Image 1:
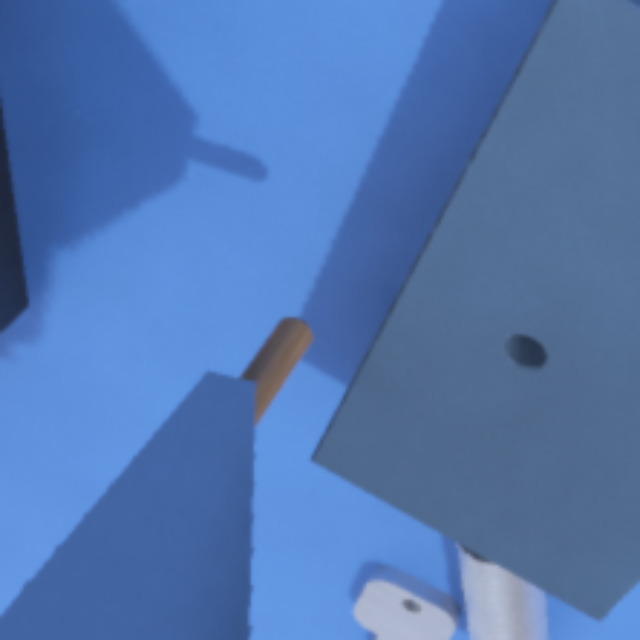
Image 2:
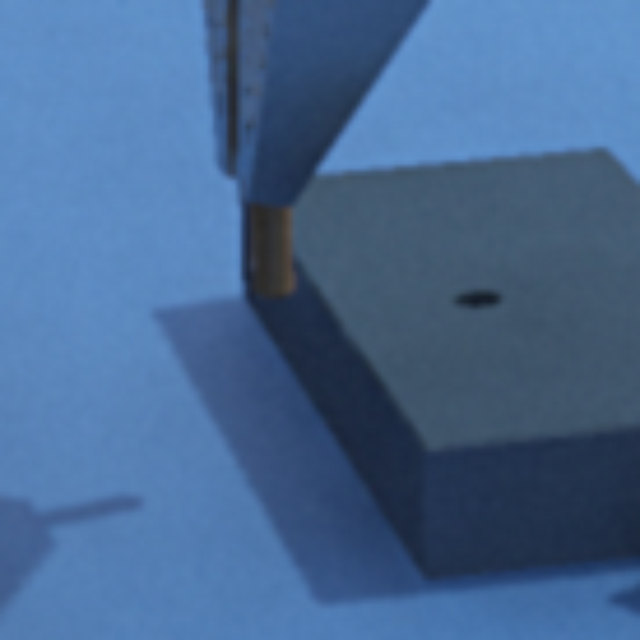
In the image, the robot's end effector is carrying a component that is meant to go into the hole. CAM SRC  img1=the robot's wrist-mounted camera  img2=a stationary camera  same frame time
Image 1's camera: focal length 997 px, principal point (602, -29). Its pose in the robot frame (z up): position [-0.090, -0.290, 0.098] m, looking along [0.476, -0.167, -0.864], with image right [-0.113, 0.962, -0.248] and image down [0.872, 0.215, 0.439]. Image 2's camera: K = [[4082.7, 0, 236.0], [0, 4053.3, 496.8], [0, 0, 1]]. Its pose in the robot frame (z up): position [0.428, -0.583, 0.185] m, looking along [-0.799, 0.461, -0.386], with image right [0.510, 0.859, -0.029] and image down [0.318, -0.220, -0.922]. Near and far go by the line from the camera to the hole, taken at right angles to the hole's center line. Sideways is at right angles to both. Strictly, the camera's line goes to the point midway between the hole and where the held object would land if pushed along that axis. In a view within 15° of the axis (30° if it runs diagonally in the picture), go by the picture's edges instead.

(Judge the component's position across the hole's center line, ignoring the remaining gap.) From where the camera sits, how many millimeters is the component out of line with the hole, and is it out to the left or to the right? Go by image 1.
28 mm, to the left

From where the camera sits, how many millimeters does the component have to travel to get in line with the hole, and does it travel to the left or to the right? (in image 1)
28 mm, to the right

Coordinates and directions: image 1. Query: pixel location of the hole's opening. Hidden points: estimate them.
(524, 352)

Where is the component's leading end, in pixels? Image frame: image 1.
(298, 327)

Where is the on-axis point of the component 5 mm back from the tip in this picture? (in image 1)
(278, 356)

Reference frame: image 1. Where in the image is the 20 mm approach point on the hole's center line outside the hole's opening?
(470, 483)

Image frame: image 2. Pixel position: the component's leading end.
(272, 294)

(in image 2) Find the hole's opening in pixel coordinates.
(476, 298)

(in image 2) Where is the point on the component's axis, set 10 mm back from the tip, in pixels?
(271, 218)

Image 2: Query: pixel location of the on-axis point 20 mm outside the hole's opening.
(475, 149)

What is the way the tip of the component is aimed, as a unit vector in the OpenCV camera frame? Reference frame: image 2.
[0.02, 0.91, 0.41]

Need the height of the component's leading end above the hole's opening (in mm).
7

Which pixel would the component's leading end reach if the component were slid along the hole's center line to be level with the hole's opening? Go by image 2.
(274, 344)

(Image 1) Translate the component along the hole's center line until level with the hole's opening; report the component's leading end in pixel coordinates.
(322, 291)

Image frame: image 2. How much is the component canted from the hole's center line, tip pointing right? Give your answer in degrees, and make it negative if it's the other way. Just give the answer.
0

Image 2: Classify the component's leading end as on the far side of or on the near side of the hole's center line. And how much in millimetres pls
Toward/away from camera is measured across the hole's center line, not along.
16 mm to the near side
